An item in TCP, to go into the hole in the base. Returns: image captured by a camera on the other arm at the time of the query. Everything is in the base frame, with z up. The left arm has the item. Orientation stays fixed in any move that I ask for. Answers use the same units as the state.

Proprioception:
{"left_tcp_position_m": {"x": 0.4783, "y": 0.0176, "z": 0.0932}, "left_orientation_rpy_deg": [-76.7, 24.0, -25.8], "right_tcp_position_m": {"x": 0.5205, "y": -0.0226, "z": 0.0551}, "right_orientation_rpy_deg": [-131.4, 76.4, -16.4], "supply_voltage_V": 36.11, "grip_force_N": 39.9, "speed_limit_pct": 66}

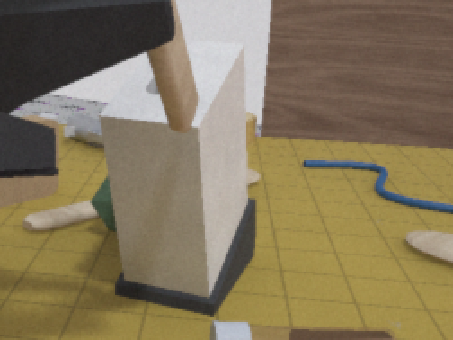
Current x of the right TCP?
0.5205 m
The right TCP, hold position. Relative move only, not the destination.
{"x": 0.0000, "y": 0.0000, "z": 0.0000}
